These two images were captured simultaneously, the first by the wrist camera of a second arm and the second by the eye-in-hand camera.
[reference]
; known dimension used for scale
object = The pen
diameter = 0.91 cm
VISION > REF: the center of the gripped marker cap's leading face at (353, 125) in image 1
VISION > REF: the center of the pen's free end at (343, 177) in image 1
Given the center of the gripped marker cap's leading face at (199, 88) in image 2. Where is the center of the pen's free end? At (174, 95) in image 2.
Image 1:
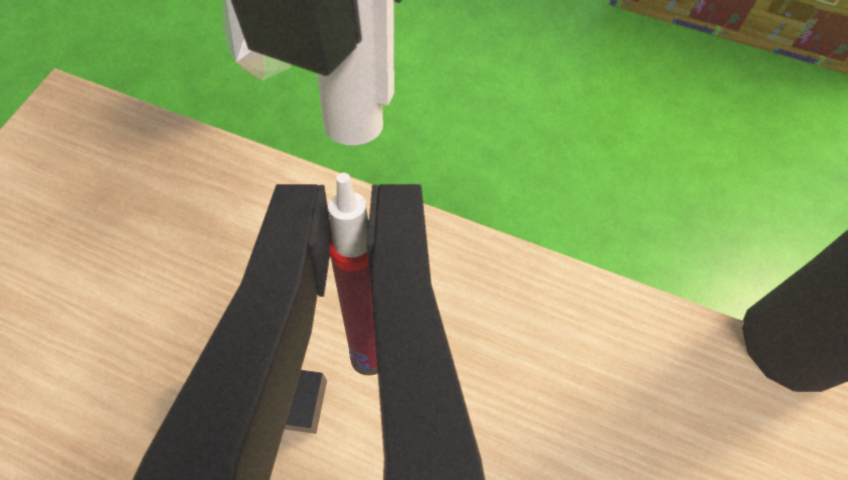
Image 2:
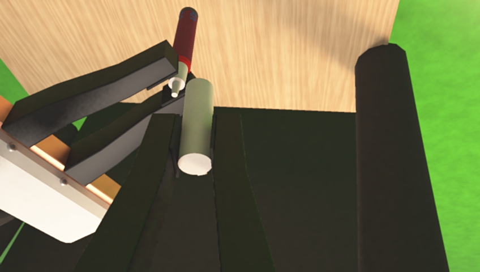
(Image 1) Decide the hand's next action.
Tilt the gripped marker cap's rear end 2° left, pivoting on its leading end. Move the gripped marker cap 3.6 mm left and 13.2 mm toward the camera. Then guide it straight on.
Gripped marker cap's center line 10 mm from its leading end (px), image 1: (350, 88)
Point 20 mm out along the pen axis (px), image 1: (331, 101)
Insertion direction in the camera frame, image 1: [0.00, 0.61, 0.79]
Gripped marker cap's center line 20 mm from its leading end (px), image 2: (197, 118)
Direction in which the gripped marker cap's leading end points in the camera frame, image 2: [-0.04, -0.73, 0.68]
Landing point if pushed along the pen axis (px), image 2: (200, 85)
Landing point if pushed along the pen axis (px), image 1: (354, 133)
